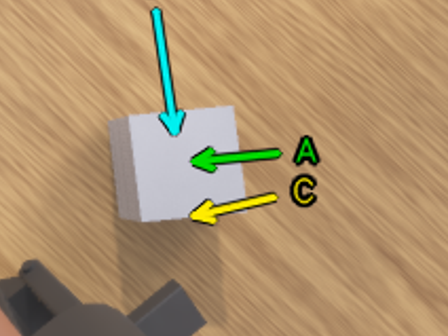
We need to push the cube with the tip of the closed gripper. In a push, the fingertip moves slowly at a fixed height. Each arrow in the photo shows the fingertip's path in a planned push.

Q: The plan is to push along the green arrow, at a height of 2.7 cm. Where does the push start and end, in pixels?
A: From (277, 153) to (195, 161)

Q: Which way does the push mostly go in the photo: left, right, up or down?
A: left

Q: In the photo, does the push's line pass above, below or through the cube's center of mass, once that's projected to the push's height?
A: Through it

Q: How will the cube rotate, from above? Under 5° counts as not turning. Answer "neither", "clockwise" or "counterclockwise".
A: neither
